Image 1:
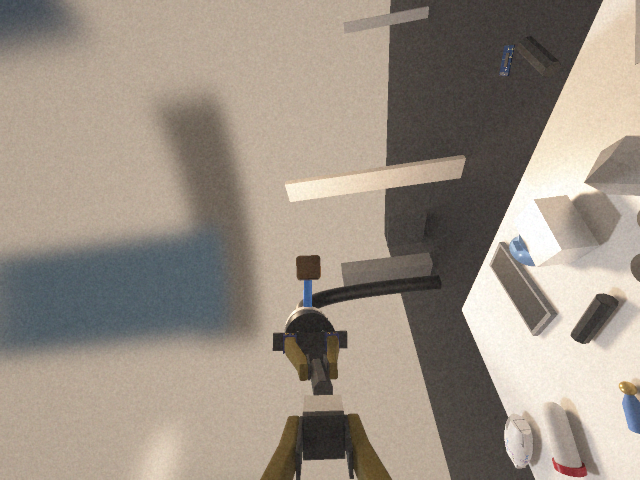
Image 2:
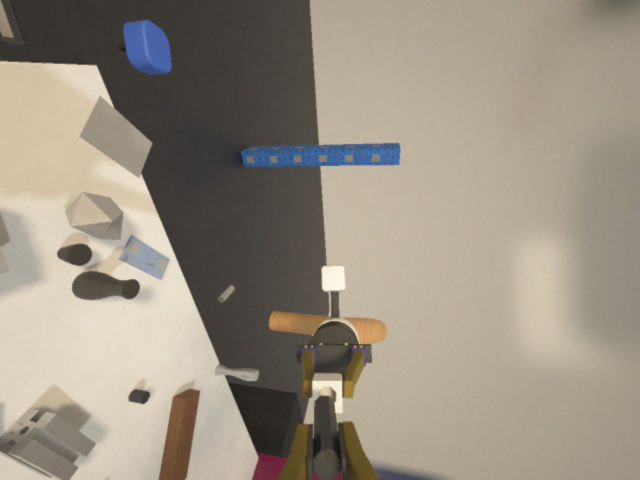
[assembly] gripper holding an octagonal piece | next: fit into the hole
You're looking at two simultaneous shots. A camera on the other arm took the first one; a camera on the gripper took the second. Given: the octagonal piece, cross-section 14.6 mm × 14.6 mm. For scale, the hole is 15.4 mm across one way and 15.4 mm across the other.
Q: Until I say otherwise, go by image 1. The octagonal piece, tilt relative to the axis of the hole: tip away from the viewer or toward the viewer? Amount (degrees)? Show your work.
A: Tip at (323, 391)
50 mm back along its center line: (317, 369)
If it were straight, that would be at (322, 365)
The difference has a component of 4.3 px away from the viewer
At about 1.11 px/mm, that's 4.3 / 1.11 = 3.9 mm
Its rear end leans asin(3.9 / 50) = 4° that way, so its tip points toward the viewer
Answer: Toward, 4°
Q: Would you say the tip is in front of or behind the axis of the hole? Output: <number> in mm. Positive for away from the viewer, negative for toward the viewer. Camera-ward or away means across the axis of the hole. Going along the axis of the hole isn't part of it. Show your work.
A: Image 1: tip at (323, 391), hole at (323, 414)
Image 2: tip at (324, 405), hole at (327, 396)
Let g be the gap along the axis, d the offset away from image 1's camera, and s the offset to the right in image 1
s ≈ 0.5 mm
In image 1 it looks 13.9 mm out along the axis: 0.49 g - 0.87 d = 13.9
In image 2 it looks 5.8 mm out along the axis: 0.36 g + 0.92 d + 0.17 s = 5.8
Solving: g = 23.2 mm, d = -2.9 mm
Answer: -2.9
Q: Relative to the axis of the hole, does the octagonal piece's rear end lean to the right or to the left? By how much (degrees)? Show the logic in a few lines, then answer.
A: Tip at (323, 391)
50 mm back along its center line: (317, 369)
If it were straight, that would be at (322, 365)
The difference has a component of 5.0 px to the left
At about 1.08 px/mm, that's 5.0 / 1.08 = 4.6 mm
Its rear end leans asin(4.6 / 50) = 5° that way, so its tip points to the right
Answer: Left, 5°
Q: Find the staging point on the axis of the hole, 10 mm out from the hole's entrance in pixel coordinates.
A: (323, 405)
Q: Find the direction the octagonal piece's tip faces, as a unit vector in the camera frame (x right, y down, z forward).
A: [0.10, -0.14, -0.98]
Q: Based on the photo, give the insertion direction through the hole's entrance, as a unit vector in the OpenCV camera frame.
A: [0.01, -0.06, -1.00]
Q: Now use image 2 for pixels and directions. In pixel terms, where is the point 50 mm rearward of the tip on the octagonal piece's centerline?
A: (326, 453)
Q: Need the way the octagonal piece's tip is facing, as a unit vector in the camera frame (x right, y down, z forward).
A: [-0.02, 0.08, 1.00]
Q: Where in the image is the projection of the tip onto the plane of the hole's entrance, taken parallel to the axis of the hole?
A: (326, 392)
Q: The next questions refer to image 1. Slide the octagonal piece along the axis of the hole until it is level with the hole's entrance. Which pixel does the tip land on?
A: (323, 409)
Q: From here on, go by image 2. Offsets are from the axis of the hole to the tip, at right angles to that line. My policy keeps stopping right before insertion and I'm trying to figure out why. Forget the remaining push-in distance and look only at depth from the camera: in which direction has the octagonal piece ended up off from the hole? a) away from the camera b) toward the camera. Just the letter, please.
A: b
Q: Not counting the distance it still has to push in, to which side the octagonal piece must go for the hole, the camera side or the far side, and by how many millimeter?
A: To the far side, 2.8 mm.
